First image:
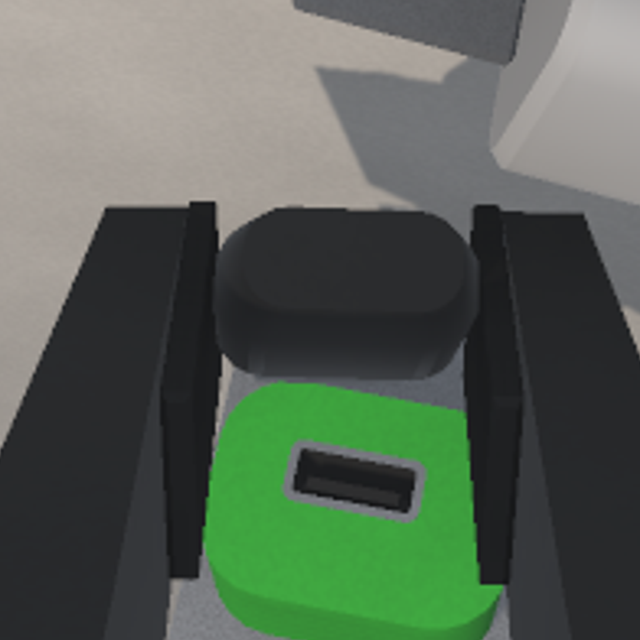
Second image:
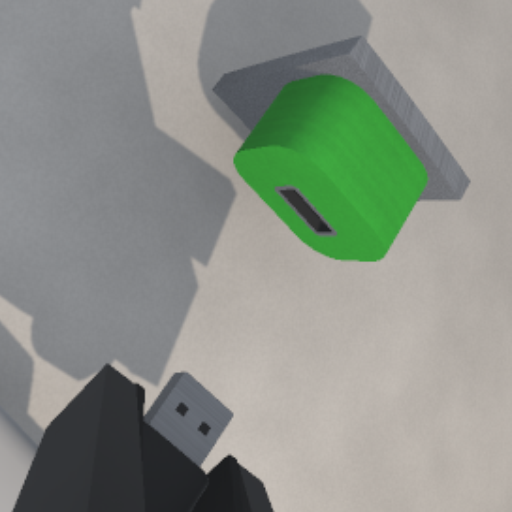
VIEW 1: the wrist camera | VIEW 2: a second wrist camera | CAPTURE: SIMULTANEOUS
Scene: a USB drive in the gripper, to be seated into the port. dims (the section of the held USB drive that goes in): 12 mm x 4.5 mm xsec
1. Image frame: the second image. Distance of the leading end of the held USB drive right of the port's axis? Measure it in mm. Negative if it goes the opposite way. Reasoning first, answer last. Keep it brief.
Tip at (204, 393), port at (306, 211)
Gap along the axis ≈ 39.8 mm
Pushed straight in, it lands at (317, 217)
Its miss has a component of 12.8 px right
Scale that way ≈ 5.4 px/mm
Offset = 12.8 / 5.4 = 2.4 mm
Final answer: +2.4
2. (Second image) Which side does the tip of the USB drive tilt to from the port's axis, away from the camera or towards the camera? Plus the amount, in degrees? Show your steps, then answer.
If it were straight, the USB drive would be seen about 78° from end-on
It's seen about 70° from end-on
Its rear end leans 78 - 70 = 8° towards the camera, so its tip points away from the camera
Final answer: 8° away
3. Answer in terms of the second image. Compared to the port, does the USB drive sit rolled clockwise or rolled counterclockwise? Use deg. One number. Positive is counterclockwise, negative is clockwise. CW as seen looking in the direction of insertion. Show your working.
Across its tip, its midline runs from (179, 371) to (228, 414)
Matched to the port, that would run from (183, 371) to (225, 414)
So it's rolled about 11° counterclockwise
Final answer: +11
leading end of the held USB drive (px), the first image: (328, 357)
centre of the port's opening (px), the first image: (354, 480)
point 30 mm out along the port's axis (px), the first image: (354, 382)
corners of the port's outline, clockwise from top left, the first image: (300, 447), (417, 470), (409, 514), (291, 491)
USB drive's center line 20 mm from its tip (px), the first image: (344, 297)
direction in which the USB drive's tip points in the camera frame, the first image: [-0.06, 0.28, 0.96]
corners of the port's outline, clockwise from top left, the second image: (278, 190), (294, 188), (333, 232), (317, 232)
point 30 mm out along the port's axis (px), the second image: (222, 340)
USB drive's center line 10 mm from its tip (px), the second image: (173, 439)
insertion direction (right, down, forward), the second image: [0.54, -0.83, 0.14]
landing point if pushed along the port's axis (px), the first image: (334, 493)
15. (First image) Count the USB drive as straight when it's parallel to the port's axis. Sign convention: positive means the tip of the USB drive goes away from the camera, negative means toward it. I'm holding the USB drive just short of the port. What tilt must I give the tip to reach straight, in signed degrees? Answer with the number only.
-8
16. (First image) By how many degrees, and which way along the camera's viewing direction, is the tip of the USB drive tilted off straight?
8° away from the camera
